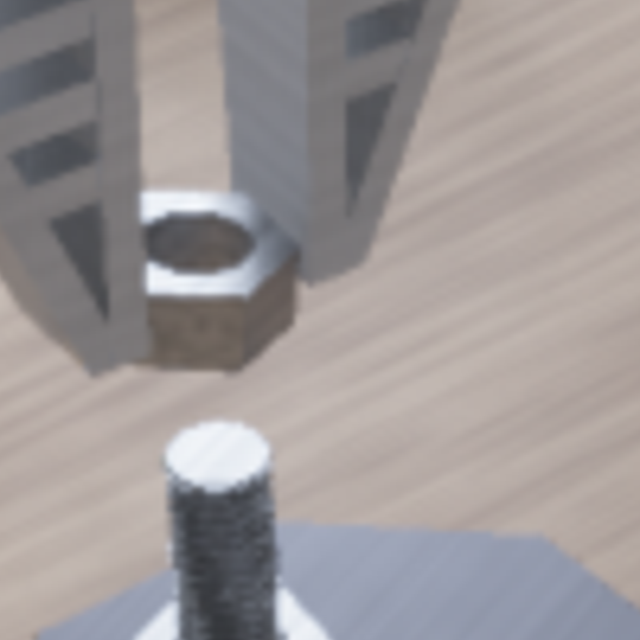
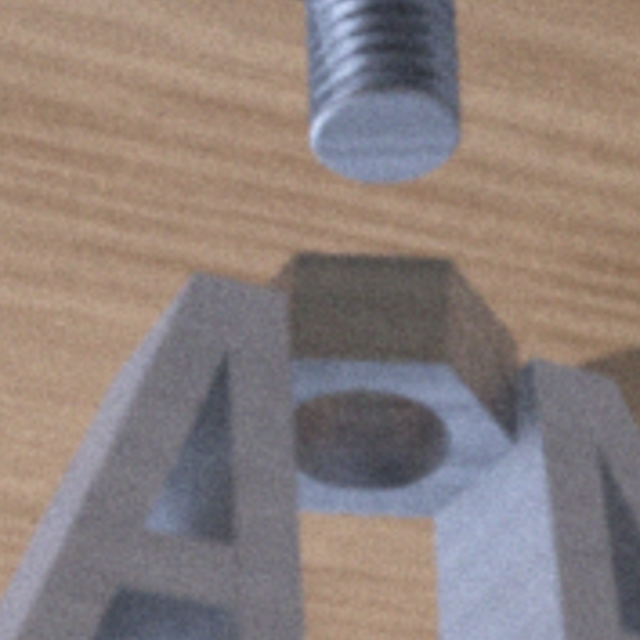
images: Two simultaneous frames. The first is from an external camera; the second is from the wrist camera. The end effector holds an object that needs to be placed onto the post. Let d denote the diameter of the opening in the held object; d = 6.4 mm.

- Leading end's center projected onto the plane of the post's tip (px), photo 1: (199, 437)
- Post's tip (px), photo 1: (217, 453)
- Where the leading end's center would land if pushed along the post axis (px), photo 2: (363, 166)
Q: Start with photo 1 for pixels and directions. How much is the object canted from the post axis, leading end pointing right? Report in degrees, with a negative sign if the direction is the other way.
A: -6
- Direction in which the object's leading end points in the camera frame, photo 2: [0.09, -0.84, 0.53]
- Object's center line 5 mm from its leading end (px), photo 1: (194, 244)
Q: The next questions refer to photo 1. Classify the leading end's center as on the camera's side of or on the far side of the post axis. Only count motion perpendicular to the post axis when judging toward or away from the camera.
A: Far side
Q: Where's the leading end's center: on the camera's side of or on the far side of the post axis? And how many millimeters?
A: Far side, 1.6 mm
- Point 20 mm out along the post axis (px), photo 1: (194, 144)
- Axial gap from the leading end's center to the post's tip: 7.6 mm
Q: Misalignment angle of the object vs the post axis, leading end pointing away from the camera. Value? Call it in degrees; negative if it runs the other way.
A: -1
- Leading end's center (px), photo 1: (190, 323)
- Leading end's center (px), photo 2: (370, 330)
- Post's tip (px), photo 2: (385, 140)
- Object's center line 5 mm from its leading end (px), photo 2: (364, 439)
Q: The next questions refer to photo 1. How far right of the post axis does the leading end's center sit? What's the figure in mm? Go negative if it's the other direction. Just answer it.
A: -0.9
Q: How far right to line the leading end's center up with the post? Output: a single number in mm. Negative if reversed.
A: 0.9
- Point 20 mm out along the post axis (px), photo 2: (405, 600)
